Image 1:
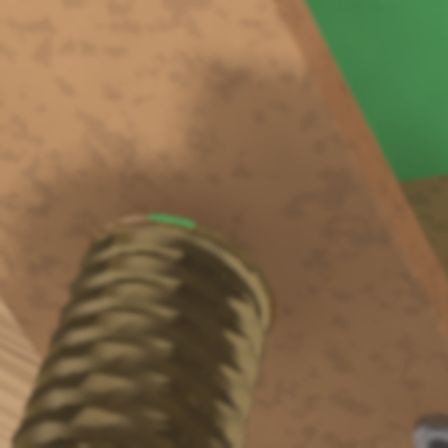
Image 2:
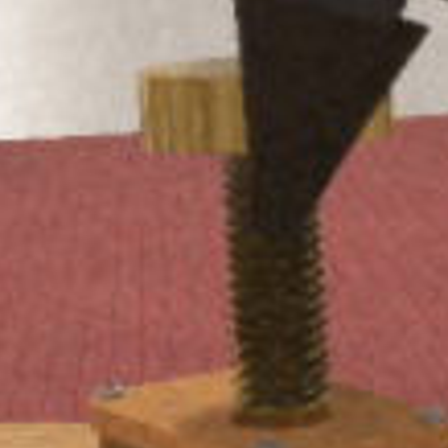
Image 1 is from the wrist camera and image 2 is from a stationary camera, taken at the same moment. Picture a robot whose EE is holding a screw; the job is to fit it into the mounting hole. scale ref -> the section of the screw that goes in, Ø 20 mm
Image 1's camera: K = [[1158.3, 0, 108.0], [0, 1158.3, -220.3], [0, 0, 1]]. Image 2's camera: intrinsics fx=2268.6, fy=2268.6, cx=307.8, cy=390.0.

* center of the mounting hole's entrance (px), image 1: (178, 288)
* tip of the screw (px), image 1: (176, 286)
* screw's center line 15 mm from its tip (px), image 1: (134, 423)
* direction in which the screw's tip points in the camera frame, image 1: [0.30, -0.45, 0.84]
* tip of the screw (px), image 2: (282, 404)
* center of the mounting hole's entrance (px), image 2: (282, 416)
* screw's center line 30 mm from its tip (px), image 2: (273, 252)
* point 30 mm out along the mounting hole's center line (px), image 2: (274, 264)
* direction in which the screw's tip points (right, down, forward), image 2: [0.05, 0.97, 0.22]
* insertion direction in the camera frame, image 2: [0.05, 0.97, 0.22]
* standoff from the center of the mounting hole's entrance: 1.9 mm
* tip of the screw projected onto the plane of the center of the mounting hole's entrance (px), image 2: (282, 413)
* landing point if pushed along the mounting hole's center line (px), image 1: (180, 272)

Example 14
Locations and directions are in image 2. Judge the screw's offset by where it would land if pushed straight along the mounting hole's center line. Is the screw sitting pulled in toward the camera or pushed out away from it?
Pushed out away from the camera, 2.5 mm.

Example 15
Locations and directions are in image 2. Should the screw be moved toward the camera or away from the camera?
toward the camera
